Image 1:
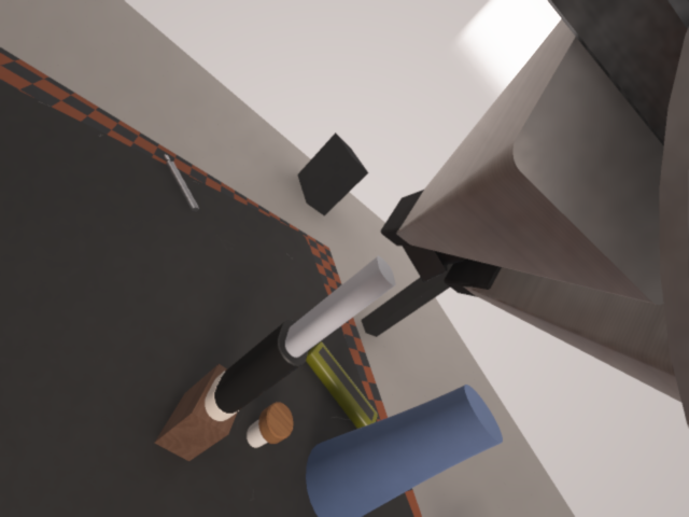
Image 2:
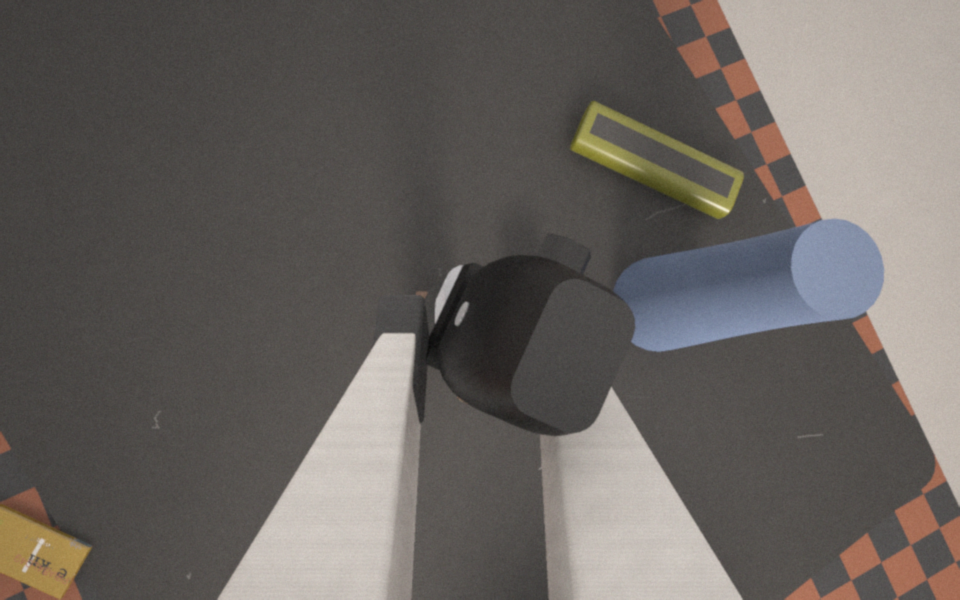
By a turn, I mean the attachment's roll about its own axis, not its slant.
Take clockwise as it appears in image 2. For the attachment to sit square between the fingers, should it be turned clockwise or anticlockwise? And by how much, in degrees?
26° anticlockwise
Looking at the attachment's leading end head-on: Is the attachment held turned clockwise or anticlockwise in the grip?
anticlockwise
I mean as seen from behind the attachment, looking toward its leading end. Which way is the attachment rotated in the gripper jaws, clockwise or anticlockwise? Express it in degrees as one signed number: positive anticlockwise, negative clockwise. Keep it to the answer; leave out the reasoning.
-26
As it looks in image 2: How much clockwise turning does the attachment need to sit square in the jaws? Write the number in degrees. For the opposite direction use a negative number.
-26
